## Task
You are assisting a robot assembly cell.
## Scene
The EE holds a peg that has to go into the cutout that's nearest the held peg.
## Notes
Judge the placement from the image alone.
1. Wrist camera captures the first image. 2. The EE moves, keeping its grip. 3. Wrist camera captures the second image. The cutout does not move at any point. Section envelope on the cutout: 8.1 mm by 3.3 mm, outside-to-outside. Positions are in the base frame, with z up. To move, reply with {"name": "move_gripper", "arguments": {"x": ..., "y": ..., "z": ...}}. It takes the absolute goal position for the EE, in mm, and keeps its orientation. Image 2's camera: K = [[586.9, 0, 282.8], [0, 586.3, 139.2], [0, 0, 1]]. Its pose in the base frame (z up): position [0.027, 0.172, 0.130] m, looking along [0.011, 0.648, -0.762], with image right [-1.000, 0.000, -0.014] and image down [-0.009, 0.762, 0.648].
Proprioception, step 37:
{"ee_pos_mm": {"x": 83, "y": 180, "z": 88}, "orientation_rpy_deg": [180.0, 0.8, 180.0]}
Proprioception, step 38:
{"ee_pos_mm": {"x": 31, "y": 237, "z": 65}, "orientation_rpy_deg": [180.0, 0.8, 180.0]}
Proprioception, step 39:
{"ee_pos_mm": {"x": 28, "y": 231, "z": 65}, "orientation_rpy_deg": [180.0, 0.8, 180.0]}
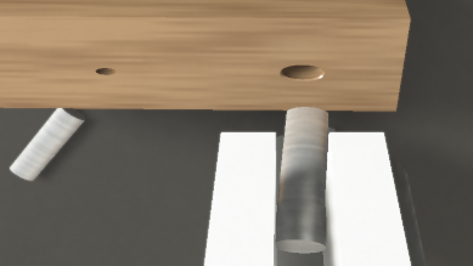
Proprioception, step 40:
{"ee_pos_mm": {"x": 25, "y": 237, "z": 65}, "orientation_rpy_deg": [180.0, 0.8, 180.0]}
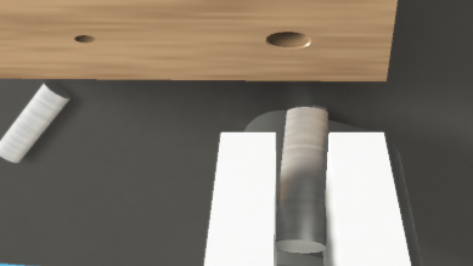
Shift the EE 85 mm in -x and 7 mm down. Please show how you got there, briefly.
Now at {"x": 25, "y": 237, "z": 65}
Move by {"x": -85, "y": 0, "z": -7}
x: 25 - 85 = -60
y: 237 + 0 = 237
z: 65 - 7 = 58
Final answer: {"name": "move_gripper", "arguments": {"x": -60, "y": 237, "z": 58}}
